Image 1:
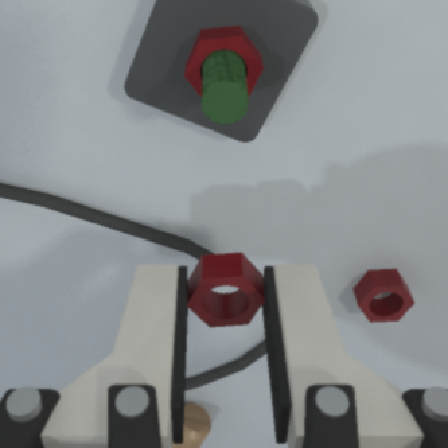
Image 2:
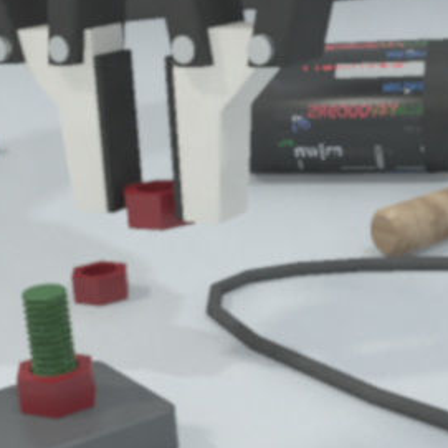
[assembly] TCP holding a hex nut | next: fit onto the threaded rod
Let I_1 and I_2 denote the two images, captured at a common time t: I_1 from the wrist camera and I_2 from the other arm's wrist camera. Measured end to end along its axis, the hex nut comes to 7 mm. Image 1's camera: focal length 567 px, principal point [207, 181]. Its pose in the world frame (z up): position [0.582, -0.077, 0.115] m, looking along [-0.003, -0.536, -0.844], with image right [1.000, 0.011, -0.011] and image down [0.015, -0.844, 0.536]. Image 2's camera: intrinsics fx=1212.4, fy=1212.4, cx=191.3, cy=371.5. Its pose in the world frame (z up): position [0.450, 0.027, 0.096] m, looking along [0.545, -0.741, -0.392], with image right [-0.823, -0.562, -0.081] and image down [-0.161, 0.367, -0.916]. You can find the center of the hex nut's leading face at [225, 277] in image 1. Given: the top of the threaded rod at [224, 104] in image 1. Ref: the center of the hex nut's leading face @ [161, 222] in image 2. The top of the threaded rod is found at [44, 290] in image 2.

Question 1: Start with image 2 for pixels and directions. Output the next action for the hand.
Tilt the hex nut's rear end 2° closer to the camera, pivoting on its leading end. Shift the hex nut 22.4 mm left and 28.2 mm closer to the camera. Then guide it straight on.
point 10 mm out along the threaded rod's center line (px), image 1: [225, 132]
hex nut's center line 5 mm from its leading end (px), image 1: [225, 295]
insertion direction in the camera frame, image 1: [0.01, -0.54, 0.84]
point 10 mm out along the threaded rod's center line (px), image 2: [36, 233]
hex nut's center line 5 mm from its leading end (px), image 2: [159, 196]
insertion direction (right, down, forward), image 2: [0.08, 0.92, 0.39]
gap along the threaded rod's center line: 1.7 mm
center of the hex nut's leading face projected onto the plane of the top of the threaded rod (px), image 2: [162, 230]
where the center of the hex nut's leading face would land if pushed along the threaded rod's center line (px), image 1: [224, 271]
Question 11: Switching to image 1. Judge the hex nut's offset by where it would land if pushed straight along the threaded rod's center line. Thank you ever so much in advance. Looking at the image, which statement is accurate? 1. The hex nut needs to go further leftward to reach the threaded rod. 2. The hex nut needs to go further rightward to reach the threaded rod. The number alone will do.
2
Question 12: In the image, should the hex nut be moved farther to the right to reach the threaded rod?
Yes
